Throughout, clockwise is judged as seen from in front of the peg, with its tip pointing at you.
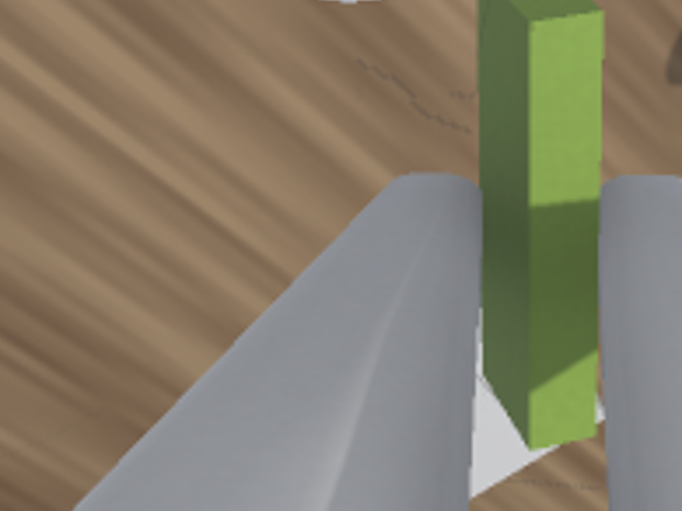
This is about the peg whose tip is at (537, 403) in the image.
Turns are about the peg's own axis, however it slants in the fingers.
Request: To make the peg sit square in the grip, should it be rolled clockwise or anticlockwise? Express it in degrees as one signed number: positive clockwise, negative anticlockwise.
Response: -21

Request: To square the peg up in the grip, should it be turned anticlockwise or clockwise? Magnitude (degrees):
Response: 21° anticlockwise
